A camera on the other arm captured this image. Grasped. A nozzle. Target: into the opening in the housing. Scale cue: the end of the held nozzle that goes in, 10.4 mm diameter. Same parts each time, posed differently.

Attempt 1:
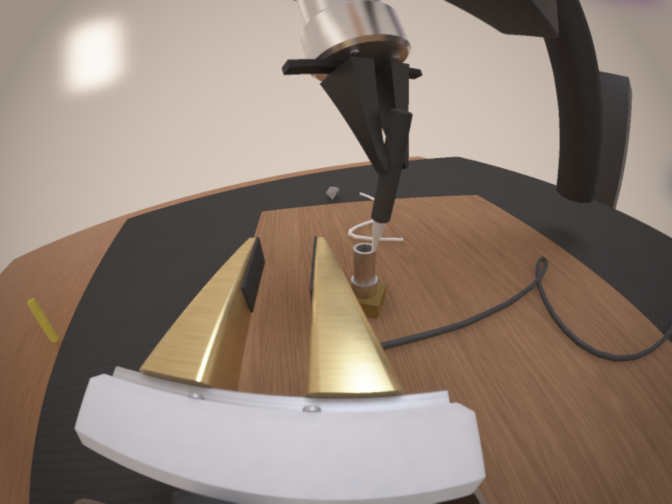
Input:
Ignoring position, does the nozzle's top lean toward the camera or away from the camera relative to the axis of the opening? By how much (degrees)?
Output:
toward, 6 degrees
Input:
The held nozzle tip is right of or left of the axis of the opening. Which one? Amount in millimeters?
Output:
right, 6.4 mm
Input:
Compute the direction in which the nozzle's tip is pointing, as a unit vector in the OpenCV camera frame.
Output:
[-0.11, 0.80, 0.59]

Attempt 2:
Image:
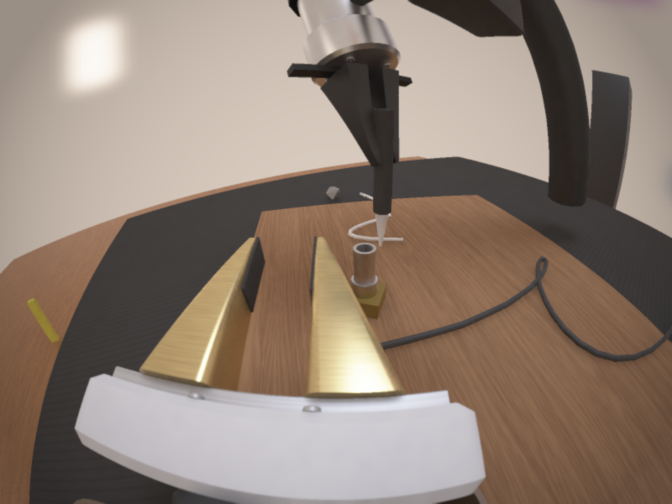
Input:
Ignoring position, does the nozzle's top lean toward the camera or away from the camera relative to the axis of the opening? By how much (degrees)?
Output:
away, 1 degree
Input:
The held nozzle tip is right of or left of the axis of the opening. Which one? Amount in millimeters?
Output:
right, 12.3 mm
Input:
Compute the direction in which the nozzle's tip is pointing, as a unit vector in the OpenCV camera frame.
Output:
[0.03, 0.88, 0.47]

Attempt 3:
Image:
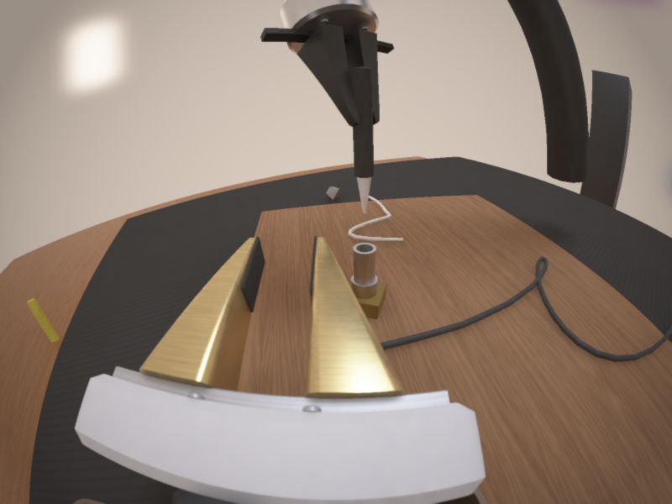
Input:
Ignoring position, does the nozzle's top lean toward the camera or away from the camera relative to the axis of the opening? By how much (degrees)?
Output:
0 degrees
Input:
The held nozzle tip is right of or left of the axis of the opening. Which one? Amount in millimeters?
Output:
0.0 mm
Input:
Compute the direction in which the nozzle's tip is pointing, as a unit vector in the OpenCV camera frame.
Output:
[0.05, 0.87, 0.49]

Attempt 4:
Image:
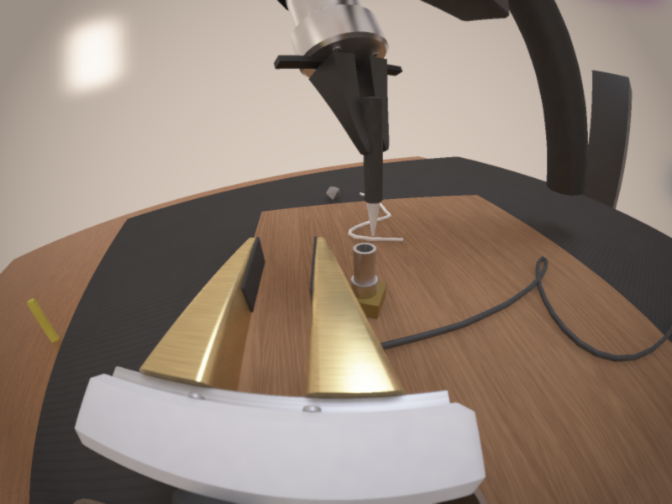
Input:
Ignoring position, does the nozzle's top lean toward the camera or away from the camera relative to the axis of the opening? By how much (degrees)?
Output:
0 degrees
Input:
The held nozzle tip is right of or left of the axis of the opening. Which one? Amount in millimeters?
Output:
right, 6.5 mm
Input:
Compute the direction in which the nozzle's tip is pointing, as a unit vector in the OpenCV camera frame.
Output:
[0.05, 0.87, 0.49]

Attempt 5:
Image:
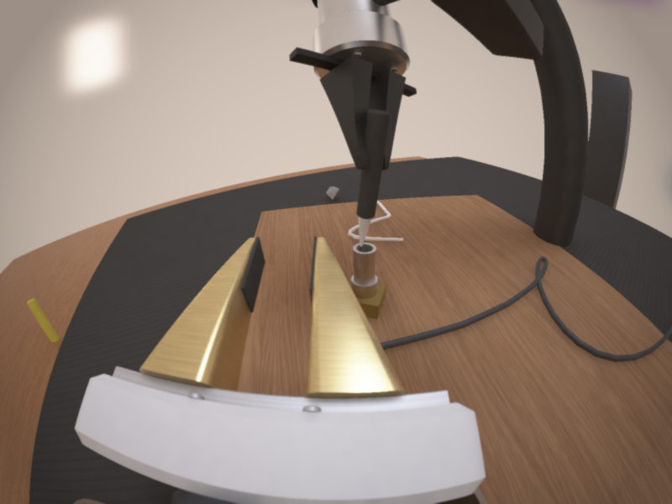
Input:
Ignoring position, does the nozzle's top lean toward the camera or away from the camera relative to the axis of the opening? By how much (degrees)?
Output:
toward, 8 degrees
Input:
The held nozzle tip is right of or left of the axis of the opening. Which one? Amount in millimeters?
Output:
left, 2.8 mm
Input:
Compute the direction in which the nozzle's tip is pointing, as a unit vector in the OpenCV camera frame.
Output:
[-0.06, 0.79, 0.61]
